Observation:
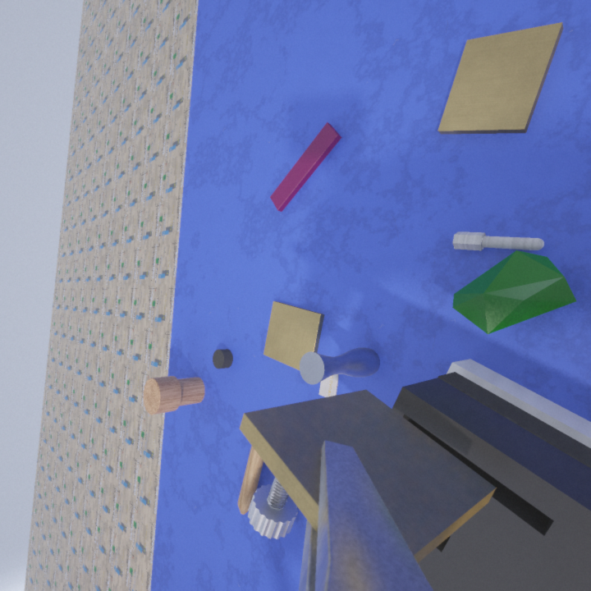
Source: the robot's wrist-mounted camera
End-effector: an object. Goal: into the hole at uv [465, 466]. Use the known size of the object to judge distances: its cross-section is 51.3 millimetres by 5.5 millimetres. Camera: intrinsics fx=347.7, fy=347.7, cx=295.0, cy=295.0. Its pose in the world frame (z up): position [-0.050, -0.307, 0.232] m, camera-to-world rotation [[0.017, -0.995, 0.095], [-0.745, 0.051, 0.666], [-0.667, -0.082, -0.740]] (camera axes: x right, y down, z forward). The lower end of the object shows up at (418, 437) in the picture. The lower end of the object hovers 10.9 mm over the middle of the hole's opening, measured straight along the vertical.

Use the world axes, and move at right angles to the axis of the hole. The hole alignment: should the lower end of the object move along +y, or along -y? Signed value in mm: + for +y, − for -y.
-11.7

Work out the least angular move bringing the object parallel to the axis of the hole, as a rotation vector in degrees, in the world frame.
[7, 1, 0]

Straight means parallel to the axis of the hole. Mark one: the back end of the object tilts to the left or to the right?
left

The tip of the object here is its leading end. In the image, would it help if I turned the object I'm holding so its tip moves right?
No

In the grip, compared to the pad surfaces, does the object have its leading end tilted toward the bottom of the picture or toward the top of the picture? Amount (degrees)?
0 degrees

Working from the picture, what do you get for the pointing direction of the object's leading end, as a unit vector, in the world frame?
[0.02, -0.12, -0.99]

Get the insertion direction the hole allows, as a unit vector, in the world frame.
[0.00, 0.00, -1.00]

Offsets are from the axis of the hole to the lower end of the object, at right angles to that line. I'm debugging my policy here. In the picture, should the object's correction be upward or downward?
Downward

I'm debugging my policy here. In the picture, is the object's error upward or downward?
Upward

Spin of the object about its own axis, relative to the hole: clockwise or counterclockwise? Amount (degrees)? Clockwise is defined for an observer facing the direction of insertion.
1 degree counterclockwise

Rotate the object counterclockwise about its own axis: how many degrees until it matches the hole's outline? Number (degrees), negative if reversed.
-1

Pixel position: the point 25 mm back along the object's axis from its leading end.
(375, 455)

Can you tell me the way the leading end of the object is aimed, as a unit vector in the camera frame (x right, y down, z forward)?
[0.75, 0.06, 0.66]

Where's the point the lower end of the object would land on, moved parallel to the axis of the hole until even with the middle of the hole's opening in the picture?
(430, 431)
